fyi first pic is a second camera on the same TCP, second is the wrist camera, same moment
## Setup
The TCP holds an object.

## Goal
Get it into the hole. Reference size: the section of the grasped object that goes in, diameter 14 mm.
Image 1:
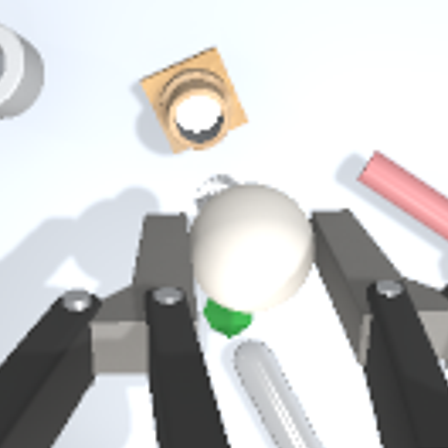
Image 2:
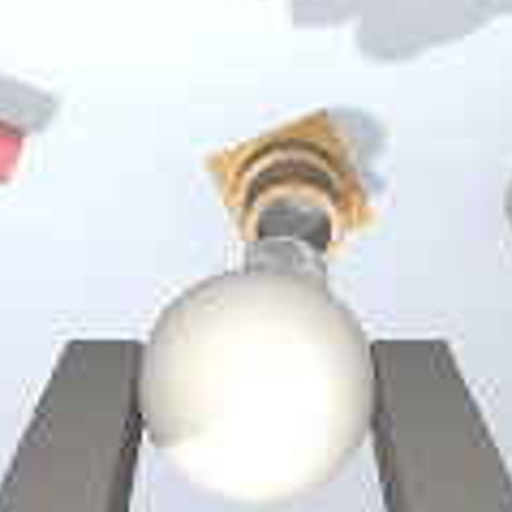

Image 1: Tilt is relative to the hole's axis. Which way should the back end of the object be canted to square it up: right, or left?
It should be canted left.
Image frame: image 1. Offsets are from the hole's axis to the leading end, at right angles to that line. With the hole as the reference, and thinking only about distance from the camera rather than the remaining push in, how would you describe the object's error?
Further from the camera than the target
